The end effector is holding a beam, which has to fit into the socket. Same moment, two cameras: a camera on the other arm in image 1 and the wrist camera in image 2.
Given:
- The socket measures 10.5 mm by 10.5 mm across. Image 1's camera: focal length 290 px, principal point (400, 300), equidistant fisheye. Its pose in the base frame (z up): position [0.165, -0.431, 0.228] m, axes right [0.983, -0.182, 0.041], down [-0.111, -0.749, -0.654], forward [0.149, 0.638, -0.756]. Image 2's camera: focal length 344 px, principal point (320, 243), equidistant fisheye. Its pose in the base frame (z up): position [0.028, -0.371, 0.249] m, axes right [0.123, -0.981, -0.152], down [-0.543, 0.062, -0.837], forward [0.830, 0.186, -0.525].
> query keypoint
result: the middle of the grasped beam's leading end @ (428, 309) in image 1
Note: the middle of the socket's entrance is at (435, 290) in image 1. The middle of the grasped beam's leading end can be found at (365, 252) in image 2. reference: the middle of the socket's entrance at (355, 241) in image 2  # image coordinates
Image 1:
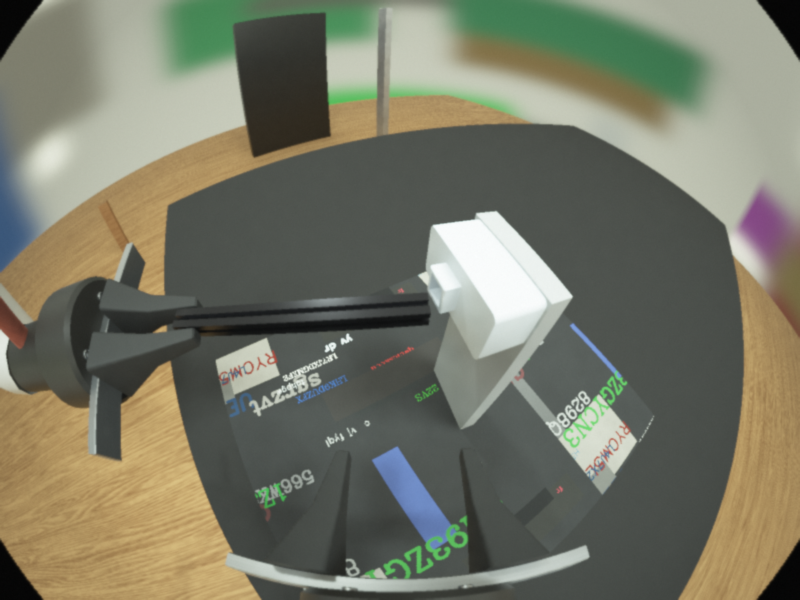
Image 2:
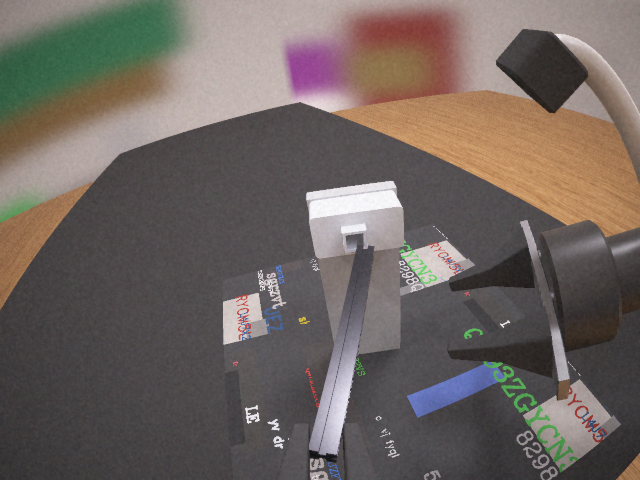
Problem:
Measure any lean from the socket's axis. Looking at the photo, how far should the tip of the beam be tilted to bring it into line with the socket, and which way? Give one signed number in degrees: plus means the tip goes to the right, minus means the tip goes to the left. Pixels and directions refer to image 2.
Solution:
-14°
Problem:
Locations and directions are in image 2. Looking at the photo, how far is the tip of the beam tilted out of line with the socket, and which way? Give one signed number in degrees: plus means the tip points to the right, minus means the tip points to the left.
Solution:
14°
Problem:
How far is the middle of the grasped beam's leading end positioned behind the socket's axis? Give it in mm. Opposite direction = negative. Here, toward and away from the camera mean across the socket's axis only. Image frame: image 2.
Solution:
5.4
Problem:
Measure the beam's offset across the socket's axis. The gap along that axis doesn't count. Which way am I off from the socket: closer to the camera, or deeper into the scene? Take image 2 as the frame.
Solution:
Deeper into the scene.
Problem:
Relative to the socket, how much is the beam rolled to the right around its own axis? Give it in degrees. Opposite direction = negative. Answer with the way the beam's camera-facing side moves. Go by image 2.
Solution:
7
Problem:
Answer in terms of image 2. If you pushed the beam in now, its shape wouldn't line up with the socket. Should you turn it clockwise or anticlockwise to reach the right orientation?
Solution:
Turn it anticlockwise.
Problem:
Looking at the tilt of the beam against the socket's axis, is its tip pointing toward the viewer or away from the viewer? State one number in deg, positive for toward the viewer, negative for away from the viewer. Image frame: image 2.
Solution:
1
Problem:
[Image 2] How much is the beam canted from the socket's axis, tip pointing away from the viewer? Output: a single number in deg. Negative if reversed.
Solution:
-1
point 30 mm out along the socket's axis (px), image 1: (364, 305)
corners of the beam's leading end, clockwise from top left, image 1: (427, 292), (431, 313), (428, 325), (425, 305)
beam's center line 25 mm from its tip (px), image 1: (367, 313)
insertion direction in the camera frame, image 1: [0.95, -0.22, 0.24]
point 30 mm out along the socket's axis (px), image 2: (361, 272)
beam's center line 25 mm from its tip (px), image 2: (360, 280)
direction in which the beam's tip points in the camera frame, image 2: [0.21, -0.58, 0.78]
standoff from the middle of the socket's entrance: 4.6 mm
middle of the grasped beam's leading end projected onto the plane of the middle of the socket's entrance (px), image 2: (364, 247)
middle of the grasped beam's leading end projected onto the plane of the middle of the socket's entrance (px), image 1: (438, 306)
